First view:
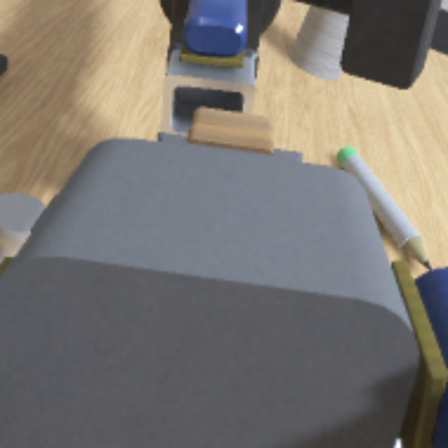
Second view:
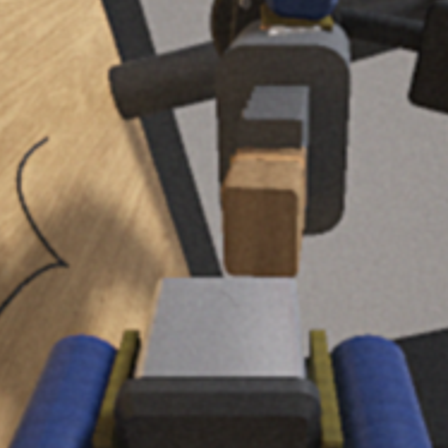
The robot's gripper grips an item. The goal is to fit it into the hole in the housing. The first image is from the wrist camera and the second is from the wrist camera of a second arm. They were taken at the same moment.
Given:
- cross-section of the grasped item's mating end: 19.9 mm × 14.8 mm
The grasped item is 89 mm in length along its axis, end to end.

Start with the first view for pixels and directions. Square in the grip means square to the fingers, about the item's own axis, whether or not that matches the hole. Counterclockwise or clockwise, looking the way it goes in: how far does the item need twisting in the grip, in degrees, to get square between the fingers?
counterclockwise, 7 degrees
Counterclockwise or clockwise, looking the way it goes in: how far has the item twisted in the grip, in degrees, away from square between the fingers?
clockwise, 7 degrees
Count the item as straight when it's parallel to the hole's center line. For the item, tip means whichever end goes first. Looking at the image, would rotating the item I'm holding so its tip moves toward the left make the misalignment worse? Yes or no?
No
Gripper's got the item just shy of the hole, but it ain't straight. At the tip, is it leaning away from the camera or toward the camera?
Away
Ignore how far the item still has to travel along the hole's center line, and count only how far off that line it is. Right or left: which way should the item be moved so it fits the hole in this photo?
left
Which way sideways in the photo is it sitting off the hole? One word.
right
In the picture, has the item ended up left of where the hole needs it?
No
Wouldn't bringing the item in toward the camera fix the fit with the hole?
No
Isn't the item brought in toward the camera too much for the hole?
Yes
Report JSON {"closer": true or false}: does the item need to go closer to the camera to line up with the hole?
{"closer": false}
